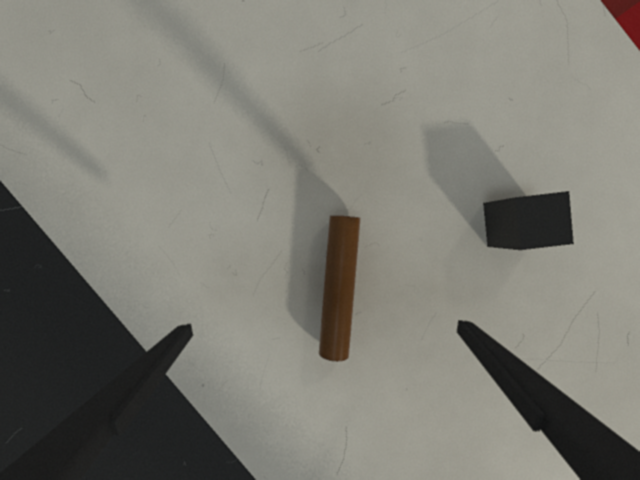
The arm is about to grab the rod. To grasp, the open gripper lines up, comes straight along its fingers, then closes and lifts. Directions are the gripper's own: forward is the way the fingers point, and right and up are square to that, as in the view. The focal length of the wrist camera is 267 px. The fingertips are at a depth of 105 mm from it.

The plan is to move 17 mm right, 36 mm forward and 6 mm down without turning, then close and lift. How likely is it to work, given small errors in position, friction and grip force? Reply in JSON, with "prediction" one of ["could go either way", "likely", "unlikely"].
{"prediction": "likely"}

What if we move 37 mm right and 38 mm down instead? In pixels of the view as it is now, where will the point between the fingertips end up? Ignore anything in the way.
(411, 402)
